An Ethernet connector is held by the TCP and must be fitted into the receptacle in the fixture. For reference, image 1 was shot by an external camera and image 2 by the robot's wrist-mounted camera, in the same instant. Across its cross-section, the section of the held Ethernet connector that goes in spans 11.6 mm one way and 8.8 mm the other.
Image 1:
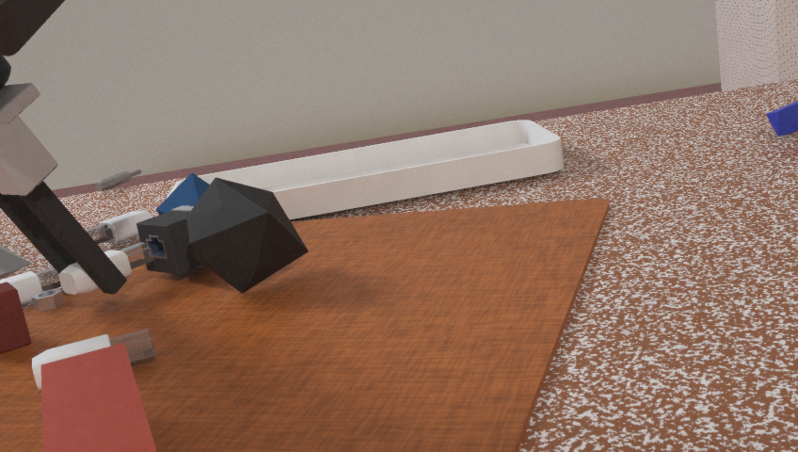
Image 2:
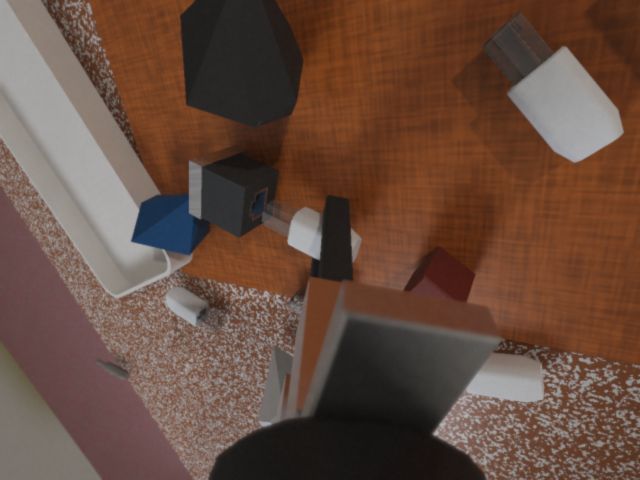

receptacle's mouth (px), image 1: (156, 248)
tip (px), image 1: (146, 253)
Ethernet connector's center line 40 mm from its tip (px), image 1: (75, 280)
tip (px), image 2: (269, 211)
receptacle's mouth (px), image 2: (259, 204)
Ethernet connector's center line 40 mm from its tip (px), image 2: (346, 249)
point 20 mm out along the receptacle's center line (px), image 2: (296, 222)
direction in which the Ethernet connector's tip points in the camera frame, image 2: [-0.86, -0.42, 0.30]
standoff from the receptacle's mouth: 4.9 mm
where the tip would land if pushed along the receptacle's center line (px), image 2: (260, 207)
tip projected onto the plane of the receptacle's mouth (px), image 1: (154, 249)

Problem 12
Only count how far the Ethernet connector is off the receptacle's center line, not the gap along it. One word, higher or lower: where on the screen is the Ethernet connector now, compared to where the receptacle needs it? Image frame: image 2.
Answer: lower

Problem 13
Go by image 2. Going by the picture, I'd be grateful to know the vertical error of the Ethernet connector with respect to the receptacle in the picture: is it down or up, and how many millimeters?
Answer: Down, 1.4 mm

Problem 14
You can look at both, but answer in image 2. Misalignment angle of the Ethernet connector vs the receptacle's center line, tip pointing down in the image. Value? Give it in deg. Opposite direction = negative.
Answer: 0
